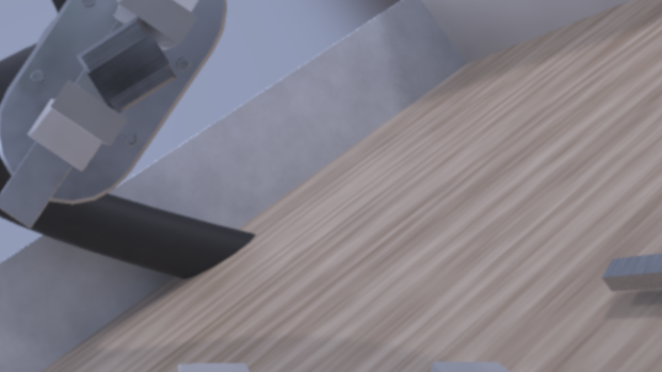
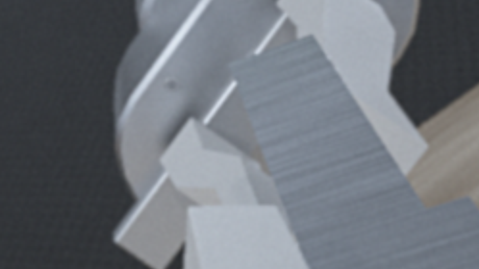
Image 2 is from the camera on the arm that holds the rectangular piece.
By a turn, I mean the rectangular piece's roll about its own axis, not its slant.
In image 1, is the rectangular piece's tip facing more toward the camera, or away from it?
toward
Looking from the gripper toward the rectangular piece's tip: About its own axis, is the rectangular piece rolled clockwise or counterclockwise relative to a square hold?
counterclockwise
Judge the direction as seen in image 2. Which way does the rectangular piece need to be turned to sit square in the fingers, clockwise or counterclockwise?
clockwise
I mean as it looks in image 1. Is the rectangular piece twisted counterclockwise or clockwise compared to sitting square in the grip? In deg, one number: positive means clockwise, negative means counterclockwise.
24
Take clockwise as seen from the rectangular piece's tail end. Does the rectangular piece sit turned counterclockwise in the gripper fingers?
yes
